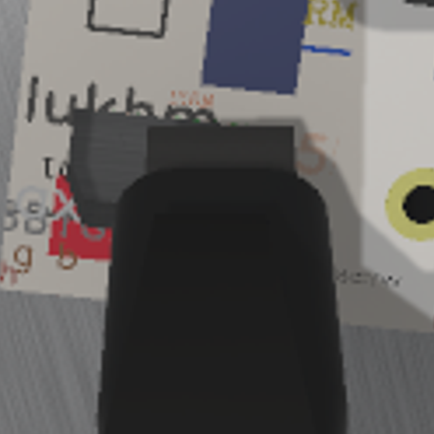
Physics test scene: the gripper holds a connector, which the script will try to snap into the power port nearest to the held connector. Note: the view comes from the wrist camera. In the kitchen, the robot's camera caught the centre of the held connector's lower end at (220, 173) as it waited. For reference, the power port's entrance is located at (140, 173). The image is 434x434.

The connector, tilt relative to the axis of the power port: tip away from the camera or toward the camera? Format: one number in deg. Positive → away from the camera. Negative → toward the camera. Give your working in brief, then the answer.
If it were straight, the connector would be seen about 18° from end-on
It's seen about 37° from end-on
Its rear end leans 37 - 18 = 19° away from the camera, so its tip points toward the camera
Answer: -19

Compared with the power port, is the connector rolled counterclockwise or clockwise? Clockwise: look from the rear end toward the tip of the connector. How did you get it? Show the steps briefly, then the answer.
Across its tip, its midline runs from (149, 173) to (291, 173)
Matched to the power port, that would run from (149, 165) to (290, 181)
So it's rolled about 8° counterclockwise
Answer: Counterclockwise

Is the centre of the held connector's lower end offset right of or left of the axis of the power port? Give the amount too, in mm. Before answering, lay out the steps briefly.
Tip at (220, 173), power port at (140, 173)
Gap along the axis ≈ 4.2 mm
Pushed straight in, it lands at (218, 162)
Its miss has a component of 78.7 px right
Scale that way ≈ 8.82 px/mm
Offset = 78.7 / 8.82 = 8.9 mm
Answer: 8.9 mm right

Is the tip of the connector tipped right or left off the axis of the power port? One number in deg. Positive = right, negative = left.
5

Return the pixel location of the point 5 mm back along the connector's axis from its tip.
(220, 201)

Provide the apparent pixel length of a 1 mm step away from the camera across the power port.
8.4

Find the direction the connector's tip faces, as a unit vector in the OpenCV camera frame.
[0.00, -0.51, 0.86]

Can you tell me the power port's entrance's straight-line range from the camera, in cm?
18.4 cm

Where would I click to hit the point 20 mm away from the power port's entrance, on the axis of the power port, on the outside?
(143, 235)

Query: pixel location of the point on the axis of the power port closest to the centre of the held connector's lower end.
(140, 185)
